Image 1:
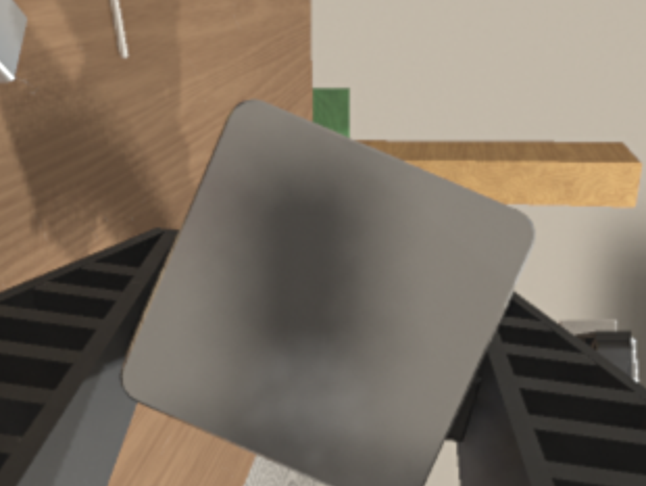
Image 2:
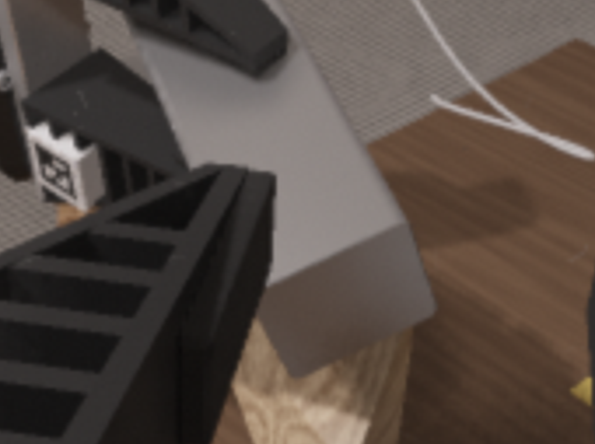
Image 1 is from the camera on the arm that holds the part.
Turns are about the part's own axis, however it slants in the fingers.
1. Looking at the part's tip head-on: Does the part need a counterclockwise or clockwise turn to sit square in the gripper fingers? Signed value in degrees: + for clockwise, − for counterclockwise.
16
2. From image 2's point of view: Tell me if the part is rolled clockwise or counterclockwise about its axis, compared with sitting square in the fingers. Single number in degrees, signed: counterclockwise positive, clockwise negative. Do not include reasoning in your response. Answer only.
16
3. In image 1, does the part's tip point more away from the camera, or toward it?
away
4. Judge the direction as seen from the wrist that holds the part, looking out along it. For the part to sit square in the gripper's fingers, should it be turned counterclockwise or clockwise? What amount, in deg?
16° counterclockwise
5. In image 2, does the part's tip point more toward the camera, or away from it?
toward
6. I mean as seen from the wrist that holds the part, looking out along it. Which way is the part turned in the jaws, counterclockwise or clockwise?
clockwise
